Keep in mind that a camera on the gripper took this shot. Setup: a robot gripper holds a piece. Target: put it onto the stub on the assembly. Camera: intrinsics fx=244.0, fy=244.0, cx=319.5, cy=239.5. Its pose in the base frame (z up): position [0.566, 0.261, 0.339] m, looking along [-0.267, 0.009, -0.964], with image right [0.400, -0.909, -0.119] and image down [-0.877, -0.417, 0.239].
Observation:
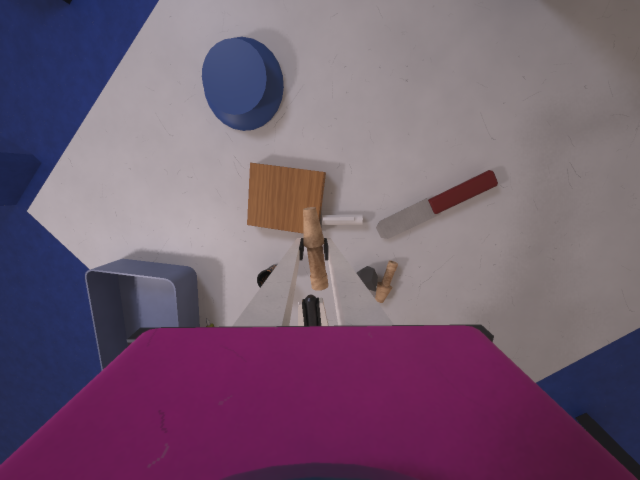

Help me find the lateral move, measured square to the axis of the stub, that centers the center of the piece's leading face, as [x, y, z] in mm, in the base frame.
[-3.3, 5.5, 10.0]
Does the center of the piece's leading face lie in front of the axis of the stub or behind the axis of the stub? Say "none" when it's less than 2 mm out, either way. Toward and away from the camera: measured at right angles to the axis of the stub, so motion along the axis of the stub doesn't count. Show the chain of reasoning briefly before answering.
Leading end at [320, 286], stub at [310, 296]
Gap along the axis ≈ 2.8 mm
Pushed straight on, it lands at [320, 289]
Its miss has a component of 5.4 px away from the viewer
Scale that way ≈ 0.62 px/mm
Offset = 5.4 / 0.62 = 8.7 mm
Answer: Behind
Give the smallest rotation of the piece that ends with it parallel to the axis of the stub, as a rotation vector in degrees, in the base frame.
[0, 0, -3]
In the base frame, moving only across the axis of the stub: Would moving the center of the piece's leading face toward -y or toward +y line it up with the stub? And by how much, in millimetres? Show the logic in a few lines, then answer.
Move to the right ≈ -8.0 mm, along [0.46, -0.87, -0.17]
Move away from the viewer ≈ -8.7 mm, along [-0.05, 0.17, -0.98]
y: -8.0 × -0.87 + -8.7 × 0.17 = 5.5 mm
Answer: 5.5 mm +y
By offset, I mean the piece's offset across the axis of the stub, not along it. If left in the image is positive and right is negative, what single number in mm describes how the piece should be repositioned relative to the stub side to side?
+8.0 mm
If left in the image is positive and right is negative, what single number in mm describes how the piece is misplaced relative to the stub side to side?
-8.0 mm
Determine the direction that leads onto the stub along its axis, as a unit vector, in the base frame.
[-0.89, -0.46, -0.04]
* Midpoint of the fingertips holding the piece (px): [313, 243]
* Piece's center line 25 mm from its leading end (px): [316, 256]
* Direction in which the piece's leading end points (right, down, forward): [0.12, 0.96, 0.26]
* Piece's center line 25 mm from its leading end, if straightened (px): [317, 256]
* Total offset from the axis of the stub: 11.9 mm
